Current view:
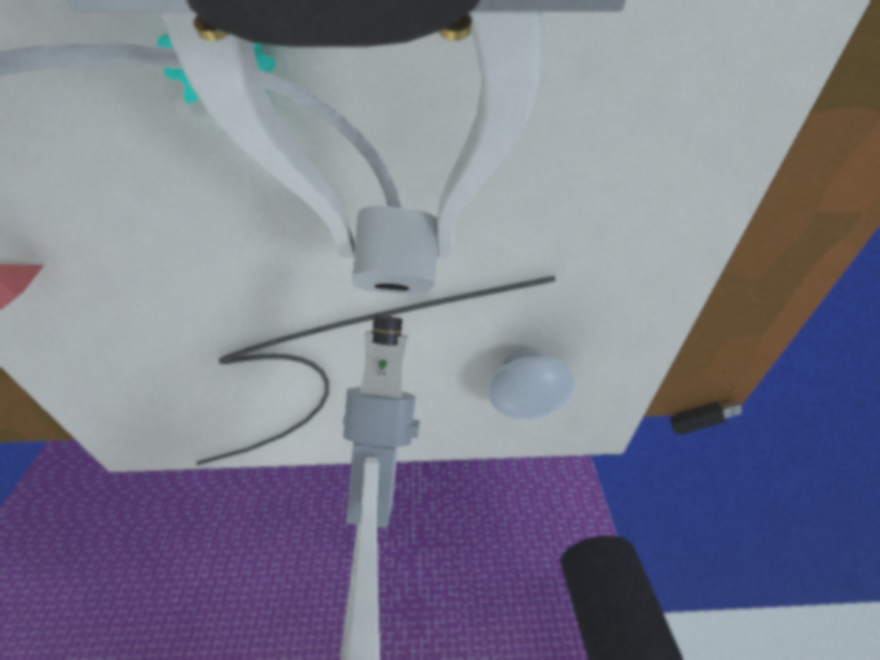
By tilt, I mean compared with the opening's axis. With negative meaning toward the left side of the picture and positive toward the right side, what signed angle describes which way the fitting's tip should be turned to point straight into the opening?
-2°
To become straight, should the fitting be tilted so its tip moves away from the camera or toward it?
It should be tilted so its tip moves away from the camera.
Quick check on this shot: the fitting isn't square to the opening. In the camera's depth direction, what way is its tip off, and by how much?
Toward the camera, 17°
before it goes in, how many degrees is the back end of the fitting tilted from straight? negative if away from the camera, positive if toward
-17°
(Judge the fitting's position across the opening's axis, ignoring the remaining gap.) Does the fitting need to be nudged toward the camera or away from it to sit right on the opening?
Toward it
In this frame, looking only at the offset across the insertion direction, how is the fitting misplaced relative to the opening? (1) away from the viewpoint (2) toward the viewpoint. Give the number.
1
